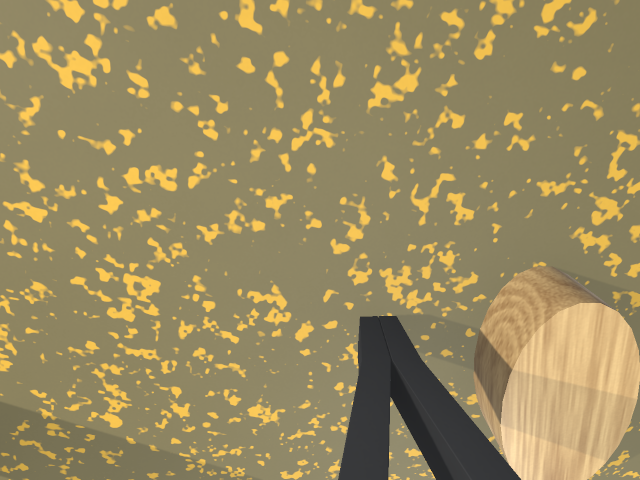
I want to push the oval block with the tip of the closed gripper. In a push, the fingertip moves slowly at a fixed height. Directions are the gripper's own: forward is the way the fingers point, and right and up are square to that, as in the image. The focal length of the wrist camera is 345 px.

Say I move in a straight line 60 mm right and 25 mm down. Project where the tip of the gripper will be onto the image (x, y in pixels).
(560, 391)

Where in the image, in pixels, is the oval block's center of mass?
(548, 388)

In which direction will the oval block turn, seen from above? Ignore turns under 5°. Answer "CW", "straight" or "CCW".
straight

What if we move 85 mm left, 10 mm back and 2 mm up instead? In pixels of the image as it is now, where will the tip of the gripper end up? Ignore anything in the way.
(35, 358)
